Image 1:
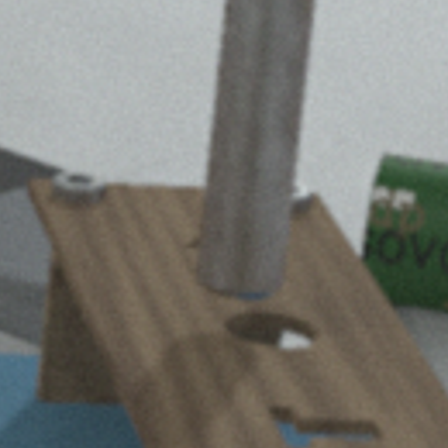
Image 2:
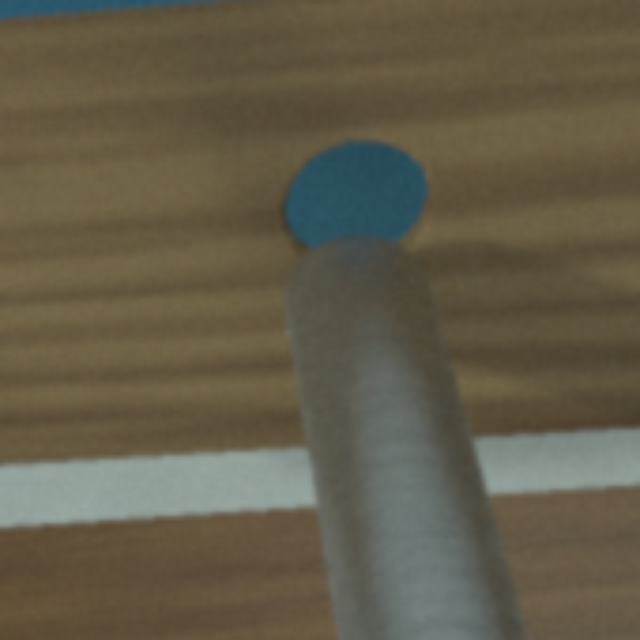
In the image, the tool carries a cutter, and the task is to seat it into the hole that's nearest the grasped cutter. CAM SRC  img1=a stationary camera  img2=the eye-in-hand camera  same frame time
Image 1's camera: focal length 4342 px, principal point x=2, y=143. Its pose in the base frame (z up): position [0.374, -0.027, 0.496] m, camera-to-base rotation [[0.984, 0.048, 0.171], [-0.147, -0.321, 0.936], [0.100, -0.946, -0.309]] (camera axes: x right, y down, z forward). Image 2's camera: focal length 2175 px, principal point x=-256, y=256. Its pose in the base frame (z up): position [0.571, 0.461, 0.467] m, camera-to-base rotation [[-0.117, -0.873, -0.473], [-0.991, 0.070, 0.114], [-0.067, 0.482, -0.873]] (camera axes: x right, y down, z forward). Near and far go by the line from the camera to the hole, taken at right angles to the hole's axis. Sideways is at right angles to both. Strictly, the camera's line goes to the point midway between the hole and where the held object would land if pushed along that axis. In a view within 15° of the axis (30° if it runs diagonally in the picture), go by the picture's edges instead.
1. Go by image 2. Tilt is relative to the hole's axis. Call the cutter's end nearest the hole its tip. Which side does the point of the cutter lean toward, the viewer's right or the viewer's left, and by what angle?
The viewer's right, 4°
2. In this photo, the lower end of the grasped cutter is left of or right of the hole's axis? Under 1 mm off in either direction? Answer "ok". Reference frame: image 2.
left
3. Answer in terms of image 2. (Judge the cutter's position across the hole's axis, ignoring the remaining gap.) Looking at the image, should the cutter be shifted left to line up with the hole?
No
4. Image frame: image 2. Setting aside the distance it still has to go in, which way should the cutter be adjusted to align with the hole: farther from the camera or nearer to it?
Nearer
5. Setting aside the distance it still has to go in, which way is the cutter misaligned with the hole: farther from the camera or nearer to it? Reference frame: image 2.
Farther
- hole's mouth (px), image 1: x=272, y=329
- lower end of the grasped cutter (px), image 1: x=238, y=289
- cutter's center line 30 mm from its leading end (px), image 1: x=266, y=38
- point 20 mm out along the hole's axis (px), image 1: x=293, y=167
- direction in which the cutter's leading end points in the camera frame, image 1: [-0.09, 0.97, 0.24]
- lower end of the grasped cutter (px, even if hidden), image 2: x=355, y=290
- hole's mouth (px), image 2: x=359, y=207
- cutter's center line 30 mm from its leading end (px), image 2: x=408, y=533
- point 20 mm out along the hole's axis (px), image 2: x=414, y=348
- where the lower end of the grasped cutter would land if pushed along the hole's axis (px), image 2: x=344, y=261
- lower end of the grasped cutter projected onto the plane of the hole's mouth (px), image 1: x=233, y=324
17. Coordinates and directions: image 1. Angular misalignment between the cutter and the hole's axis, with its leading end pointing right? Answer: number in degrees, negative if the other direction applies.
+1
